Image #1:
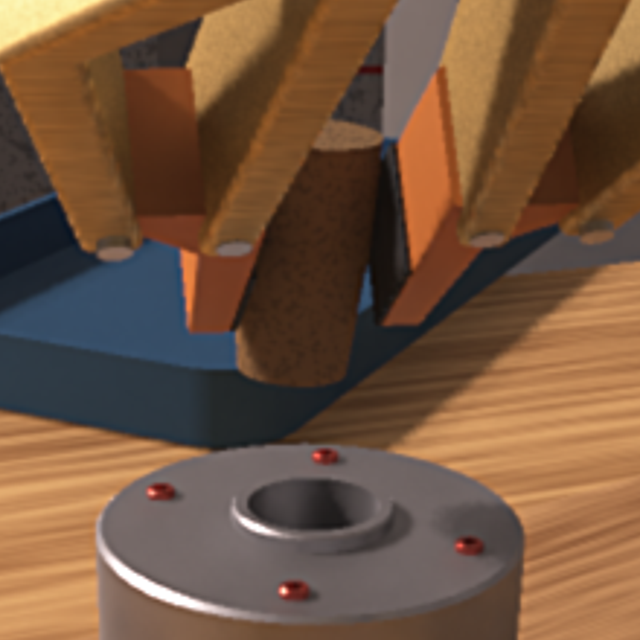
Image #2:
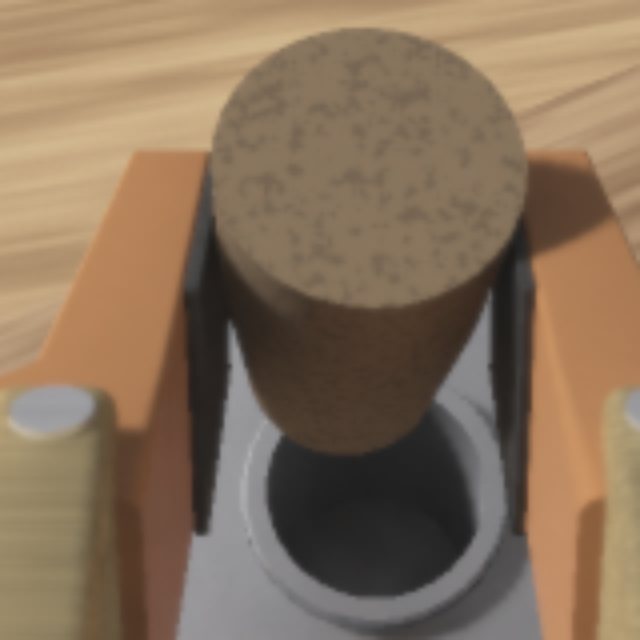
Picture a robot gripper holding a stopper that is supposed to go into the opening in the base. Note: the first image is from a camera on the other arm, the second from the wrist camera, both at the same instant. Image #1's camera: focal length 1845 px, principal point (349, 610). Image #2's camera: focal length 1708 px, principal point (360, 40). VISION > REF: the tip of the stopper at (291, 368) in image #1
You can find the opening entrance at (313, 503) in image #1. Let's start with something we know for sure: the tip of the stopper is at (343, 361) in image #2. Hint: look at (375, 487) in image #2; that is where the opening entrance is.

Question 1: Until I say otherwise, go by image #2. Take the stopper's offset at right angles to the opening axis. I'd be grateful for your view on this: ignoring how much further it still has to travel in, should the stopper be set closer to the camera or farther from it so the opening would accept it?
closer
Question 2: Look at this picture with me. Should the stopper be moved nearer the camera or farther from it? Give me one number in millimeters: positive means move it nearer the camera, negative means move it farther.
+4.2 mm
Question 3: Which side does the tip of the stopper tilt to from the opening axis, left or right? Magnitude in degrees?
Left, 3.3°
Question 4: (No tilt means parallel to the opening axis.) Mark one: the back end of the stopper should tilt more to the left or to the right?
left
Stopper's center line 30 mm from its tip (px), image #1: (305, 173)
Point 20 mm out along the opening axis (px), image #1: (315, 383)
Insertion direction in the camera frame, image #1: [-0.03, 0.89, 0.45]
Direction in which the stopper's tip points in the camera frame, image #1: [-0.08, 0.90, 0.44]
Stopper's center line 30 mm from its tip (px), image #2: (364, 200)
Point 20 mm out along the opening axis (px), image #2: (377, 412)
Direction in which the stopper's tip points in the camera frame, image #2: [-0.06, 0.54, 0.84]
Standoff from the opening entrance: 21.0 mm
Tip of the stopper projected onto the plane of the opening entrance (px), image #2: (345, 444)
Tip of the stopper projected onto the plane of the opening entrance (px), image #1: (290, 494)
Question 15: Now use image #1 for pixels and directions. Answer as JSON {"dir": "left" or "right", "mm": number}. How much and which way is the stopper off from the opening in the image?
{"dir": "left", "mm": 3.7}
